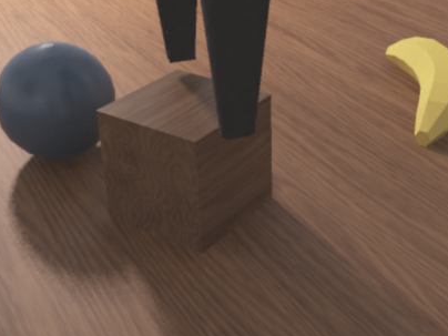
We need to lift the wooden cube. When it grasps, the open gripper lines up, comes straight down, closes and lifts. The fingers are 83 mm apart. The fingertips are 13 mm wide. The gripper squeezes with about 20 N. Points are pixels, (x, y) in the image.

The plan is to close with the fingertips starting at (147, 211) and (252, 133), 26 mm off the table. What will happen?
It's held firmly, and lifts cleanly.
